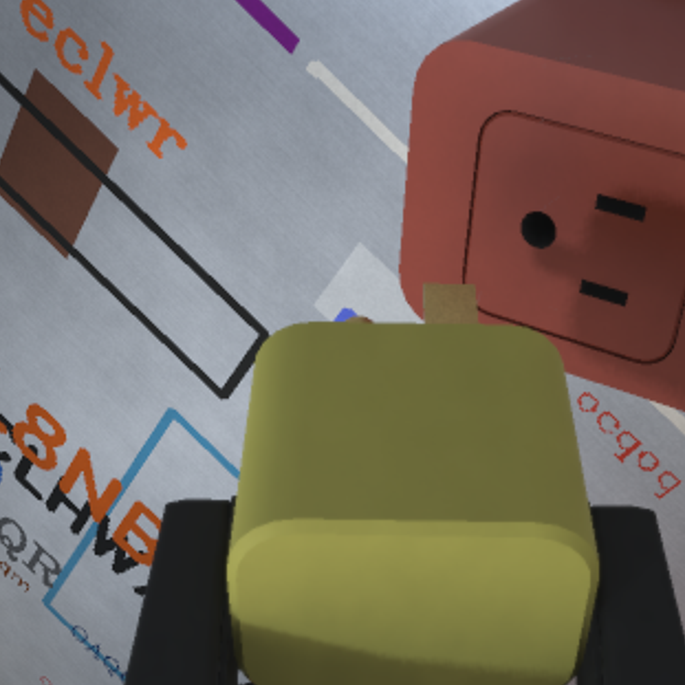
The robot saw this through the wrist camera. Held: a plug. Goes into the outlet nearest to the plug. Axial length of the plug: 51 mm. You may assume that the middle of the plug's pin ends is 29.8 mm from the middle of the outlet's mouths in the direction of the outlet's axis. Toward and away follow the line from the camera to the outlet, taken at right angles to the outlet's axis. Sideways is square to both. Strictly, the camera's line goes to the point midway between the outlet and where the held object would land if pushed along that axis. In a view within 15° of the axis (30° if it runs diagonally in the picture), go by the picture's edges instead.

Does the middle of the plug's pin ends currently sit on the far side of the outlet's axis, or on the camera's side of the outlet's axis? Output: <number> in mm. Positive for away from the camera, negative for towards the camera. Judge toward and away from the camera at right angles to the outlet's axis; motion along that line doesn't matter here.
9.1

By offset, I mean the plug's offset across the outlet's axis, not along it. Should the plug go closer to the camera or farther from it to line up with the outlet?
Closer

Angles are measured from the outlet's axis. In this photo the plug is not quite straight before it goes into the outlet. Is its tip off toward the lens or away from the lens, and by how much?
Away from the lens, 14.8°

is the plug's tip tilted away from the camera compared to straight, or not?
yes

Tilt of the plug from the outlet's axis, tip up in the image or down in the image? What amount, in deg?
25.7 degrees up

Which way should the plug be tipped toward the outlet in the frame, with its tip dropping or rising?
dropping
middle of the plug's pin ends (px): [405, 330]
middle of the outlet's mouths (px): [577, 241]
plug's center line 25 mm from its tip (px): [407, 455]
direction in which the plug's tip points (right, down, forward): [0.01, -0.69, 0.73]
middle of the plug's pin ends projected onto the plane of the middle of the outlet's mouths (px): [503, 243]
